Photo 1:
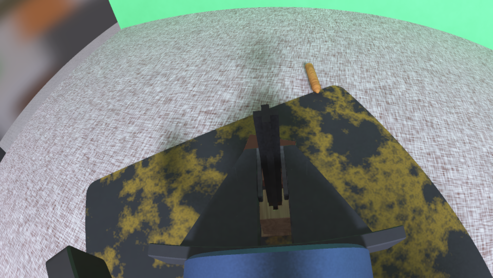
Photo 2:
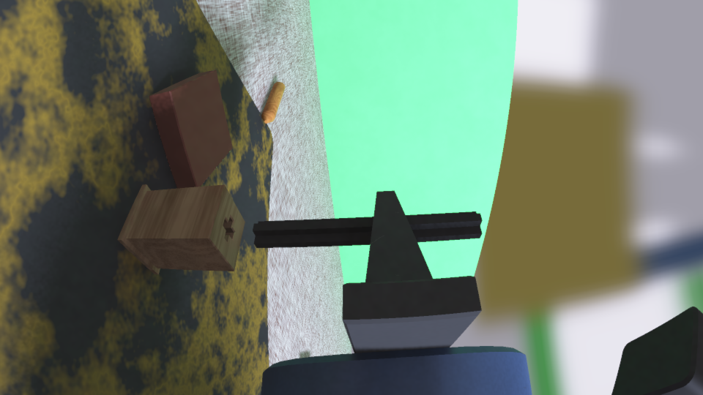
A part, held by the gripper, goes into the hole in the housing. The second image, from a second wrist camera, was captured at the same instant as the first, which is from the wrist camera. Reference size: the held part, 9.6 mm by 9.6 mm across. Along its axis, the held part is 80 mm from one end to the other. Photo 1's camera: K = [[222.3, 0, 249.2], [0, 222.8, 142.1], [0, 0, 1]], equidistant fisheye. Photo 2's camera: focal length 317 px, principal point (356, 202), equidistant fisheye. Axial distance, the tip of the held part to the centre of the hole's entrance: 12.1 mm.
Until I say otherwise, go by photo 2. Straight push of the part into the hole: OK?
Not yet. Shift the part 2 mm up in the image and 2 mm farther from the camera. Then push it straight in.

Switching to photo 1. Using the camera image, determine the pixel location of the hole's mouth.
(275, 203)

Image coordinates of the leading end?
(274, 200)

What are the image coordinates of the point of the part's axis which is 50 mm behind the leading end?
(270, 157)

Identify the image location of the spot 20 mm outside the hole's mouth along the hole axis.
(274, 191)

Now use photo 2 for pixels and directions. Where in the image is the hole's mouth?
(229, 229)

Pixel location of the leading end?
(257, 234)

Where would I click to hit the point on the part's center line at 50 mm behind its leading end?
(396, 229)

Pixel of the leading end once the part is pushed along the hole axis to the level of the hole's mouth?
(227, 235)

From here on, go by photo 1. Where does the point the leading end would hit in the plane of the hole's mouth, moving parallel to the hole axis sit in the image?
(275, 206)

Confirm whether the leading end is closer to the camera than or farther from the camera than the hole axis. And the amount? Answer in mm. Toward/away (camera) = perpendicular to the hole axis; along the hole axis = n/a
closer, 3 mm
